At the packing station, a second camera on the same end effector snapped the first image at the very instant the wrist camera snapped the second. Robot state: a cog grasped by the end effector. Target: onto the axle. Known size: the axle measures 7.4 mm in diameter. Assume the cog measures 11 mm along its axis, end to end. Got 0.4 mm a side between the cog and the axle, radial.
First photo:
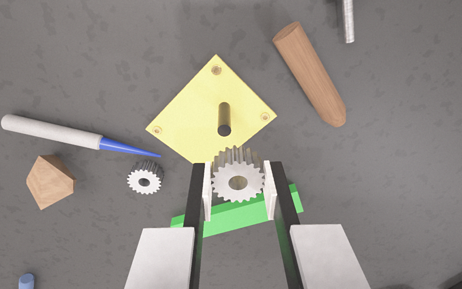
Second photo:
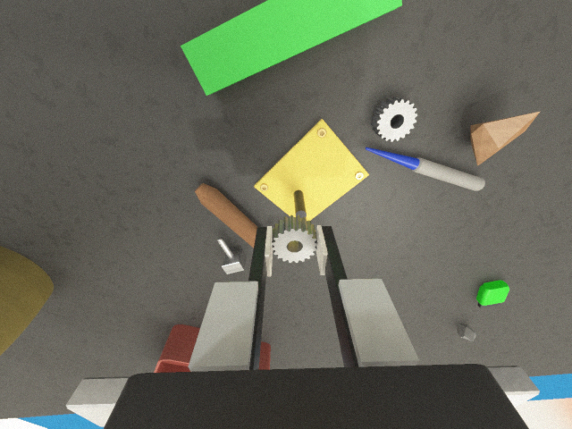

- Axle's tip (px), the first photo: (224, 130)
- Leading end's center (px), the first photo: (236, 166)
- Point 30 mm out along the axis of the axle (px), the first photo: (224, 167)
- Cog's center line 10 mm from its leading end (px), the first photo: (237, 180)
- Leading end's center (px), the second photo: (293, 232)
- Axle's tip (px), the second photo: (301, 215)
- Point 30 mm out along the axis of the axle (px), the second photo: (304, 247)
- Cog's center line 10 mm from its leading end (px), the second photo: (294, 244)
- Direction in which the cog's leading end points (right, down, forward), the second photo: [-0.02, -0.56, 0.83]
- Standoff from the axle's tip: 23.1 mm
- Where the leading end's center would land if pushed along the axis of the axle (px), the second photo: (292, 209)
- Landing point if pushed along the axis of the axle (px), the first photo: (235, 138)
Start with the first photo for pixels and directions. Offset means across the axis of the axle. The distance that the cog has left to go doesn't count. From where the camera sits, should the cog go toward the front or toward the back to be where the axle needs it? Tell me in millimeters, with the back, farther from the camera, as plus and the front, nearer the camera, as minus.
-5.1 mm
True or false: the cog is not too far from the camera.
False
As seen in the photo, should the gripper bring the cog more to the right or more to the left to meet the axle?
It should bring it more to the left.
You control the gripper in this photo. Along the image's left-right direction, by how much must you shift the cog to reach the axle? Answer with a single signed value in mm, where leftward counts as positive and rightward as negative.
+5.6 mm
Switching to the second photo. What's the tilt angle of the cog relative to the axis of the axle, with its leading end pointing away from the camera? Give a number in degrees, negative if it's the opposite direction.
0
